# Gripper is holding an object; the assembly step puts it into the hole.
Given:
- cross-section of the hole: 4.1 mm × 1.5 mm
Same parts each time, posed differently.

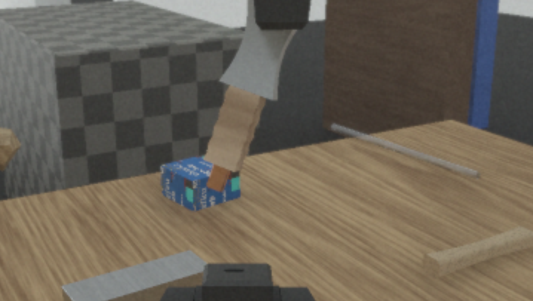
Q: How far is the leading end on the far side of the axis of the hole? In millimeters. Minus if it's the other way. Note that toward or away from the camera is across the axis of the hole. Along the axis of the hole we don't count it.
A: -1
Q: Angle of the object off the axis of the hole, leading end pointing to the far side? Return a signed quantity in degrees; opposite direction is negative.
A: -2
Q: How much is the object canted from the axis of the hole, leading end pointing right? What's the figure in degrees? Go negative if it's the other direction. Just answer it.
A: -19
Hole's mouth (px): (234, 270)
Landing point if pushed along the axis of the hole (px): (214, 272)
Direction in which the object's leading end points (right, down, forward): [-0.32, 0.94, 0.13]

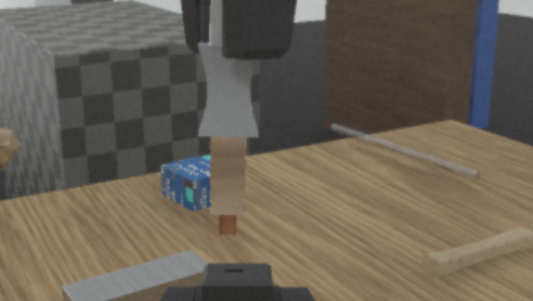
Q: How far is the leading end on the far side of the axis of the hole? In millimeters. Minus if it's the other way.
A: -3
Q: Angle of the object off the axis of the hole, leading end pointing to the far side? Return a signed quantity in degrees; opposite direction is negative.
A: 5
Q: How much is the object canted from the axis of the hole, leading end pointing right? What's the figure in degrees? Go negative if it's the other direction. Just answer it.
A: -1
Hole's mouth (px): (234, 270)
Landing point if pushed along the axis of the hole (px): (227, 275)
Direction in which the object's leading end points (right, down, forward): [-0.01, 0.96, 0.27]

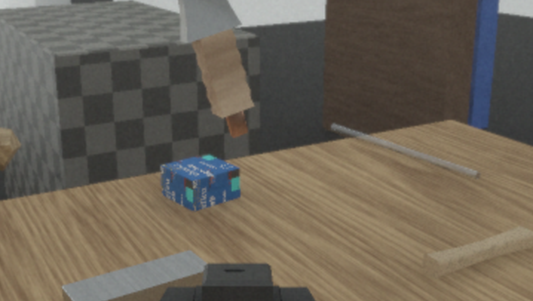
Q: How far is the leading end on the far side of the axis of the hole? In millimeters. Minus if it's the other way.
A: -1
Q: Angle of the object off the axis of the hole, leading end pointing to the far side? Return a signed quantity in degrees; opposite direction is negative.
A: 7
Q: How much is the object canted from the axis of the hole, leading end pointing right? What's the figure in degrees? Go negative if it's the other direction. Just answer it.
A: 15
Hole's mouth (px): (234, 270)
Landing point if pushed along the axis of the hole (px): (240, 271)
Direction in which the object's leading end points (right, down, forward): [0.26, 0.92, 0.29]

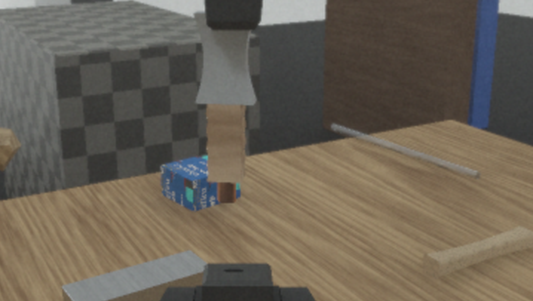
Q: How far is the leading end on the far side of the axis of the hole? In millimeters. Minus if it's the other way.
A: 0
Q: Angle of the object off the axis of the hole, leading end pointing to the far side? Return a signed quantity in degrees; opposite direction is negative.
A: 5
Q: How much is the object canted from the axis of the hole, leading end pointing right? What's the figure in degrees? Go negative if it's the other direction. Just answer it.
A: 0
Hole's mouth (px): (234, 270)
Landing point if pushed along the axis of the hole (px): (227, 270)
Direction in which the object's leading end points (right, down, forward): [0.00, 0.96, 0.27]

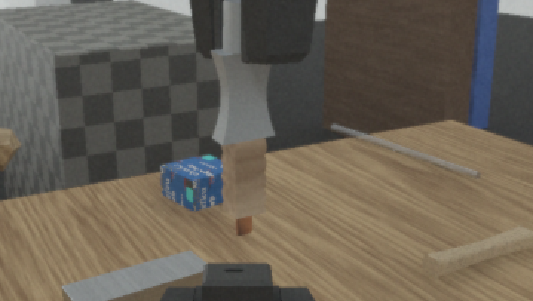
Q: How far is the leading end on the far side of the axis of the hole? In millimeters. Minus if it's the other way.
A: -1
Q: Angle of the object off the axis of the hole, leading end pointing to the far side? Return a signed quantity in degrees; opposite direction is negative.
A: 10
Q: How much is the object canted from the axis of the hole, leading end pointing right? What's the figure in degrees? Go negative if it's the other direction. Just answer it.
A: 0
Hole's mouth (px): (234, 270)
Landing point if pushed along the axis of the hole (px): (243, 271)
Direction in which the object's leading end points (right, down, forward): [0.00, 0.94, 0.34]

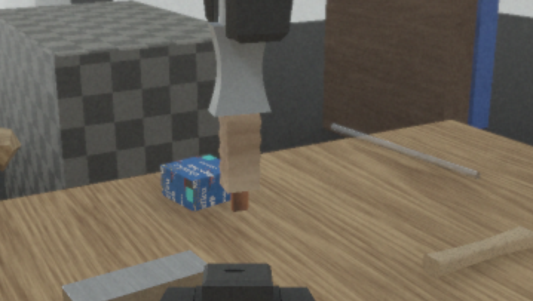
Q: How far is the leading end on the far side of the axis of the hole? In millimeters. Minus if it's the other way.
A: 0
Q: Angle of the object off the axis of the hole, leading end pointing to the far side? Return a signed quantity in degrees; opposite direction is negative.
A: 7
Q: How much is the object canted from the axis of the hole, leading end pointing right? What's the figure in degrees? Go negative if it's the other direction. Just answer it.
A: 0
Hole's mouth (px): (234, 270)
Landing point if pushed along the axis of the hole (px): (239, 270)
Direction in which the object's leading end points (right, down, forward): [0.00, 0.95, 0.30]

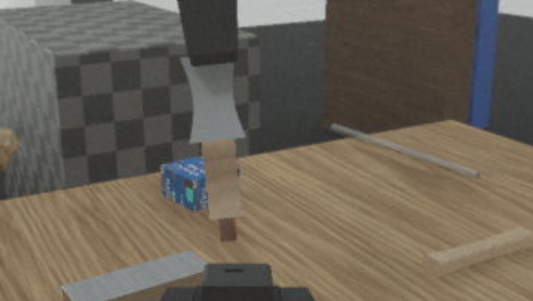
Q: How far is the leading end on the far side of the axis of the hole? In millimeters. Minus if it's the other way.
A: 0
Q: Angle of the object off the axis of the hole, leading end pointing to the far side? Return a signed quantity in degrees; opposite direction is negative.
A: -7
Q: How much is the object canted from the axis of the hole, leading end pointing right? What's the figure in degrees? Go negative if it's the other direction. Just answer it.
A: 6
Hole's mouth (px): (234, 270)
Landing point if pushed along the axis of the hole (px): (229, 270)
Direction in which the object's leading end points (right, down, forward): [0.11, 0.99, 0.06]

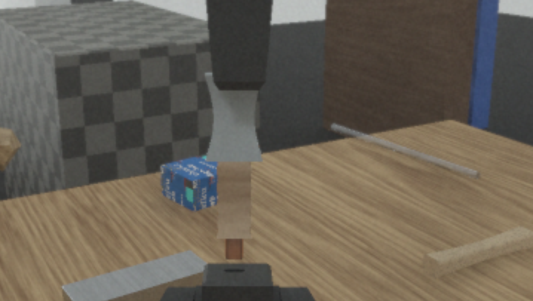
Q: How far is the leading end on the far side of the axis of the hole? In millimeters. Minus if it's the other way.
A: 0
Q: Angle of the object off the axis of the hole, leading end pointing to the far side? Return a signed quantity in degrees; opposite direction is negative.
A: 0
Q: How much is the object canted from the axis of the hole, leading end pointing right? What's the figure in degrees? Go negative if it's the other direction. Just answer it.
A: 0
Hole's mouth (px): (234, 270)
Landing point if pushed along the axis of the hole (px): (234, 270)
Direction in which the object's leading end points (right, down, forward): [0.00, 0.98, 0.18]
